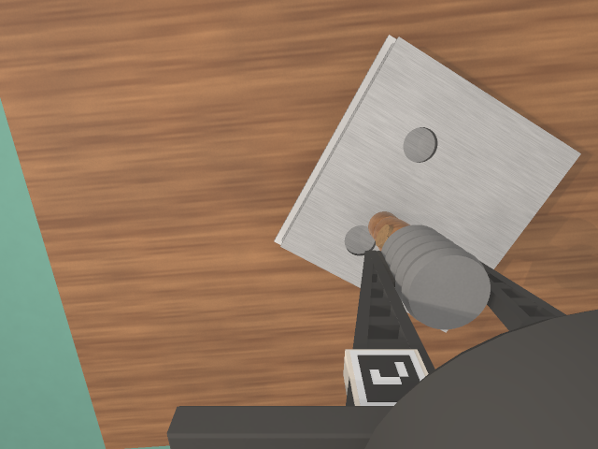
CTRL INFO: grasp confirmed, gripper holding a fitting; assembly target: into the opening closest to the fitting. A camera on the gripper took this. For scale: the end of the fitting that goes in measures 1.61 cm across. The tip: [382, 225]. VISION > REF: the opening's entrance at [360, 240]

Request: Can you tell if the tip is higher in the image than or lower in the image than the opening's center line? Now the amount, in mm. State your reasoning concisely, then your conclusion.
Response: Tip at [382, 225], opening at [360, 240]
Gap along the axis ≈ 0.1 mm
Pushed straight in, it lands at [382, 225]
Its miss has a component of 15.2 px toward the top of the picture
Scale that way ≈ 1.78 px/mm
Offset = 15.2 / 1.78 = 8.5 mm
Answer: 8.5 mm higher
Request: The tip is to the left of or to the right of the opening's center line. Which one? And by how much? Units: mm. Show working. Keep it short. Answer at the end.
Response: Tip at [382, 225], opening at [360, 240]
Gap along the axis ≈ 0.1 mm
Pushed straight in, it lands at [382, 225]
Its miss has a component of 21.5 px to the right
Scale that way ≈ 1.85 px/mm
Offset = 21.5 / 1.85 = 11.6 mm
Answer: 11.6 mm right
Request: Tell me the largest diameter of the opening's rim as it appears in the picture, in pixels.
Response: 32
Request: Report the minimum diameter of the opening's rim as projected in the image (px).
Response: 30
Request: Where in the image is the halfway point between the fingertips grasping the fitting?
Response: [413, 255]
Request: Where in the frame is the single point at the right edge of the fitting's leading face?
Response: [397, 225]
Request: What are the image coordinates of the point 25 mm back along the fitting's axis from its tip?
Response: [396, 239]
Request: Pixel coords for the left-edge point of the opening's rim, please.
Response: [344, 240]
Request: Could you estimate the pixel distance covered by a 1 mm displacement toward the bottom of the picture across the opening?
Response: 1.8
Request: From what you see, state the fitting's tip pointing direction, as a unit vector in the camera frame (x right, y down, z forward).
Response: [0.00, -0.25, 0.97]
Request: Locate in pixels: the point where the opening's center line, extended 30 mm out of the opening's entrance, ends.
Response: [372, 260]
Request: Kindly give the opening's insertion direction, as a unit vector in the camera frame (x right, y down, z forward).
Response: [0.00, -0.25, 0.97]
